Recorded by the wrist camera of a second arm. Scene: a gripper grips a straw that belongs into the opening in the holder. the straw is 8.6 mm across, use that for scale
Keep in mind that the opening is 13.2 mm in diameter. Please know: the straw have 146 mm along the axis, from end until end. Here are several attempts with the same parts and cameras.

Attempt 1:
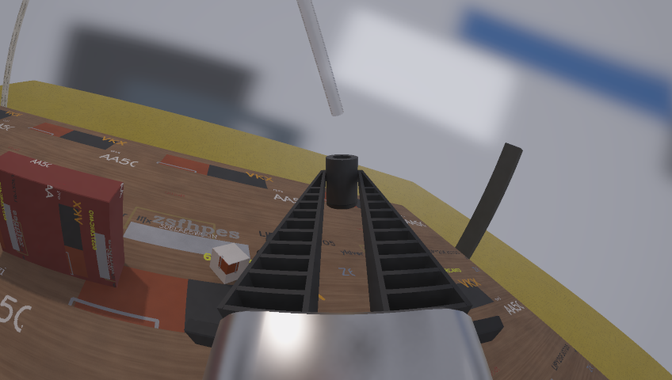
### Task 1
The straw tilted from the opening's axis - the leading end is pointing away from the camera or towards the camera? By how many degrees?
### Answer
20° away
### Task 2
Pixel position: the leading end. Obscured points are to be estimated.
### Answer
(337, 113)

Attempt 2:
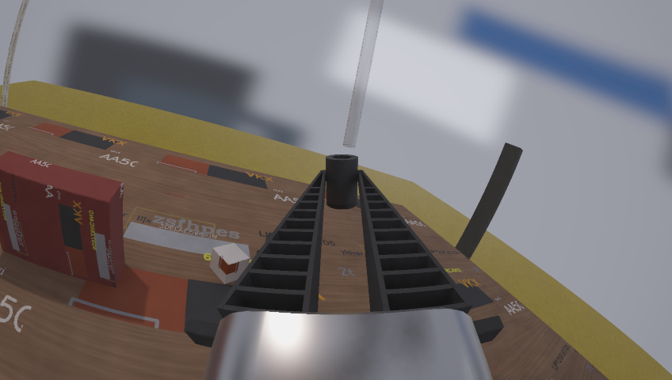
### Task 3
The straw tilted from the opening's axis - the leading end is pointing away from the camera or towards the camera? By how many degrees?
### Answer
6° away
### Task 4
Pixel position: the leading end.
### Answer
(349, 145)

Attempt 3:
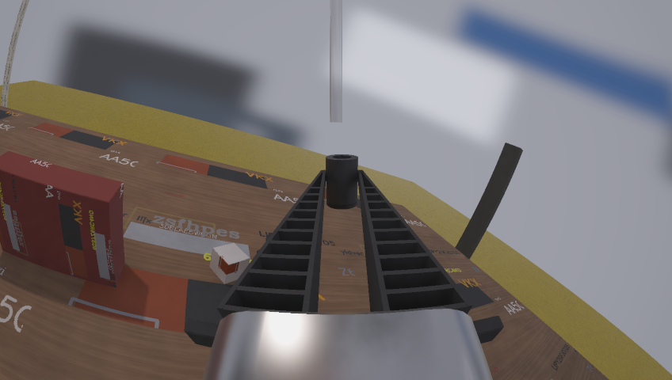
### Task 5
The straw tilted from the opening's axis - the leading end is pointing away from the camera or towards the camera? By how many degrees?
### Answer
0°
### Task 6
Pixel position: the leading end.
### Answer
(336, 122)

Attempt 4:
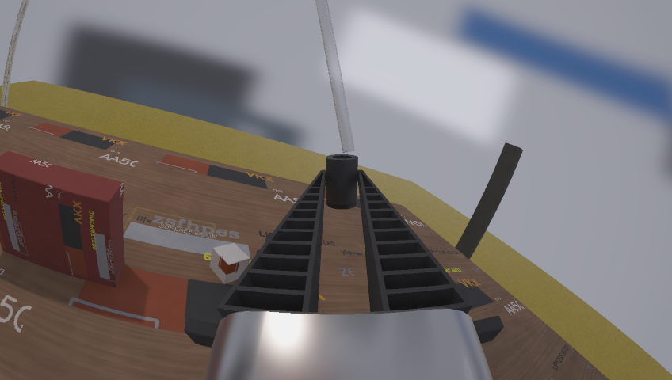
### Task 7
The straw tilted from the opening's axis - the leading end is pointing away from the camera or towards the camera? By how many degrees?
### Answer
4° towards
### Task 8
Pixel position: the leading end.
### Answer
(348, 151)

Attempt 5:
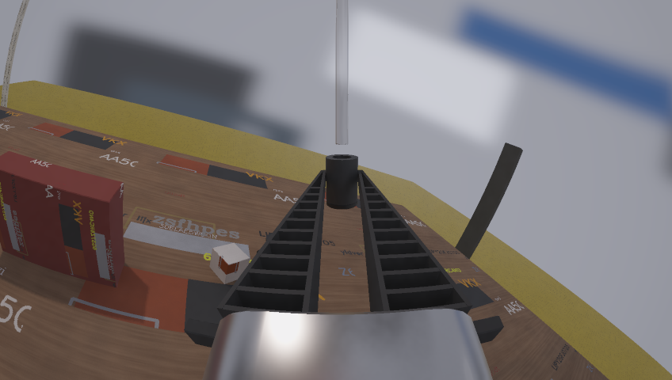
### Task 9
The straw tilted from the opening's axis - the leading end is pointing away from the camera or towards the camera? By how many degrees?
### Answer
0°
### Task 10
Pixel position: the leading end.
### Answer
(341, 144)

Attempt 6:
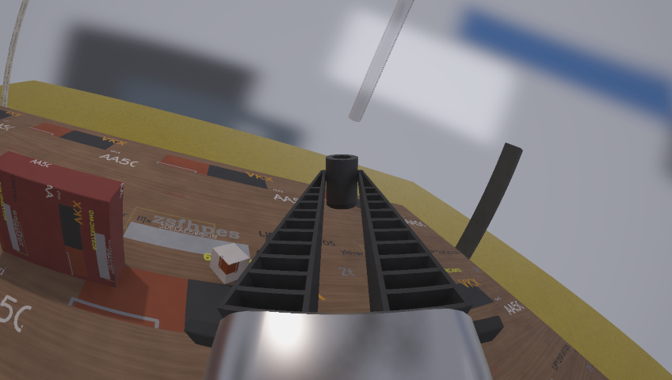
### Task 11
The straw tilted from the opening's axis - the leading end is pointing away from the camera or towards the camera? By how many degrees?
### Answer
20° away
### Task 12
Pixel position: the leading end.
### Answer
(354, 118)

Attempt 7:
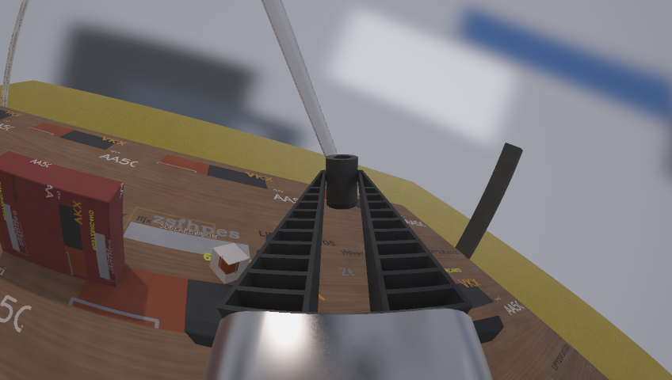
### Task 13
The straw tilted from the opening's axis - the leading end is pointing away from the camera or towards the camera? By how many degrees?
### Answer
32° away
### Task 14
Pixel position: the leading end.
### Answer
(331, 154)
